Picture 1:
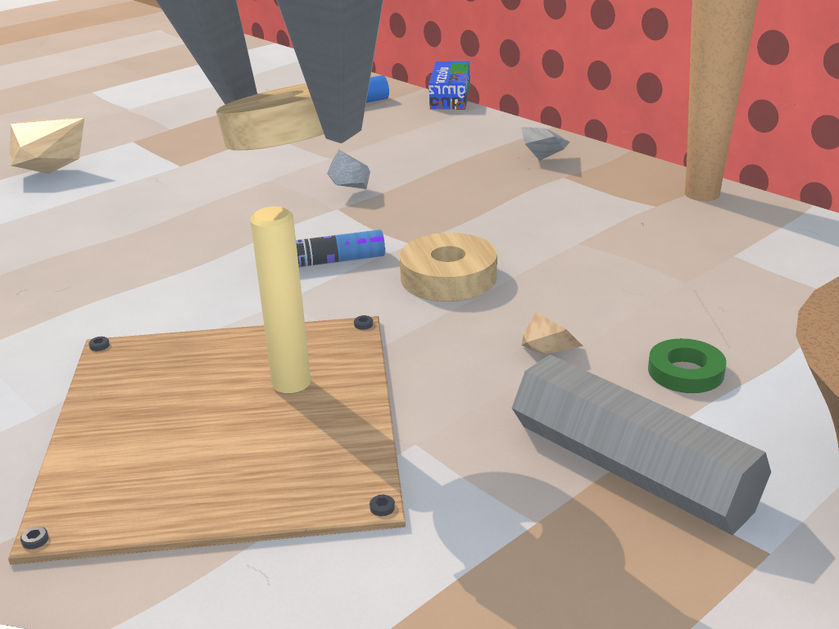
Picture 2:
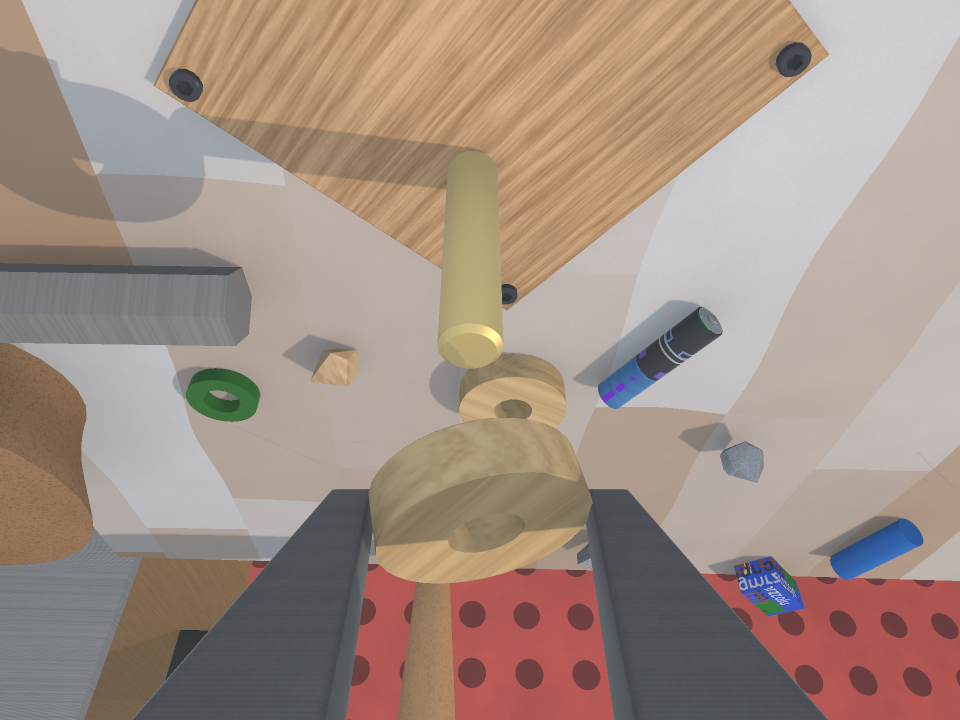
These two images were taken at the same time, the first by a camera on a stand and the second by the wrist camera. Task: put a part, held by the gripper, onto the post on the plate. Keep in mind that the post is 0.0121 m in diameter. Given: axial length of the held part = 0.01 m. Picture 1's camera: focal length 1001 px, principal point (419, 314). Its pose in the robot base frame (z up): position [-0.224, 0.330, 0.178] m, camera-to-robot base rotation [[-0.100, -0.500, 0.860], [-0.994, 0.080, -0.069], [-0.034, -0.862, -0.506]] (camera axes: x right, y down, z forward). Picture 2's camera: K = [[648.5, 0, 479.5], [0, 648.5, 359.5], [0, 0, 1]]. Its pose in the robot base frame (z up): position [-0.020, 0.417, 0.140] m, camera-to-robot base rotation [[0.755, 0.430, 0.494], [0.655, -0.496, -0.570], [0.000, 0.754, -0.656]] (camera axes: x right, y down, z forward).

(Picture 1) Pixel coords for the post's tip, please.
(271, 213)
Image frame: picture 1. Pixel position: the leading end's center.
(289, 132)
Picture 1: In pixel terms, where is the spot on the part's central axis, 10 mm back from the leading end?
(280, 96)
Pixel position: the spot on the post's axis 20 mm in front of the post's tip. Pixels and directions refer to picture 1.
(263, 146)
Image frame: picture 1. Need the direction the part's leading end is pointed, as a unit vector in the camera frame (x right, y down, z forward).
[0.19, 0.91, 0.35]
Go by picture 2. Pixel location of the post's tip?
(470, 351)
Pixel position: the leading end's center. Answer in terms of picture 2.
(473, 480)
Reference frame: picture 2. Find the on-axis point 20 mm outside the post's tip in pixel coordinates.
(469, 443)
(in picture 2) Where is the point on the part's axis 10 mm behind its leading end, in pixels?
(486, 533)
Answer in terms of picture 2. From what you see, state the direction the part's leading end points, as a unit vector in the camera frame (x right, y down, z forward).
[-0.23, -0.74, 0.64]
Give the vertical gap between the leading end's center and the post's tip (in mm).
20.9
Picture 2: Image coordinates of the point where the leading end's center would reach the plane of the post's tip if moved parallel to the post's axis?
(474, 385)
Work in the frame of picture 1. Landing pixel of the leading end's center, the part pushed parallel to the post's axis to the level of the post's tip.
(296, 201)
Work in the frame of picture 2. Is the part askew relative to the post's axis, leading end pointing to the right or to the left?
Left
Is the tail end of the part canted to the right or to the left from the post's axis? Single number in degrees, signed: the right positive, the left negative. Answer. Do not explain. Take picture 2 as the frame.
13
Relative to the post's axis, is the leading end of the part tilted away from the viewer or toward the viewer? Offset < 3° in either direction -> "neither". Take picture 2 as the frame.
neither
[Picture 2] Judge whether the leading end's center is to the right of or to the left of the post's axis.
Right
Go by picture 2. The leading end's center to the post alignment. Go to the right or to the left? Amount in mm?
0.7 mm left
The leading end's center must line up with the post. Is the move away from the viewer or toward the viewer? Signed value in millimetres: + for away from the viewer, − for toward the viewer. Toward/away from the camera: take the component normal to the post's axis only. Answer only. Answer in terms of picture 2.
-9.9
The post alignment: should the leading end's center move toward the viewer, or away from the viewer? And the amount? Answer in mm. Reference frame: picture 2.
9.9 mm toward
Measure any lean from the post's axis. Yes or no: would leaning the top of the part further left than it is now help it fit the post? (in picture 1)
no
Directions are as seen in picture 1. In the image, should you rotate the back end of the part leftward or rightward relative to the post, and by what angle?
Rightward, 8°
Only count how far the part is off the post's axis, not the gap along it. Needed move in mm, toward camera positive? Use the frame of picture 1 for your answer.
6.5 mm
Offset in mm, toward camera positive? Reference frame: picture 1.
-6.5 mm
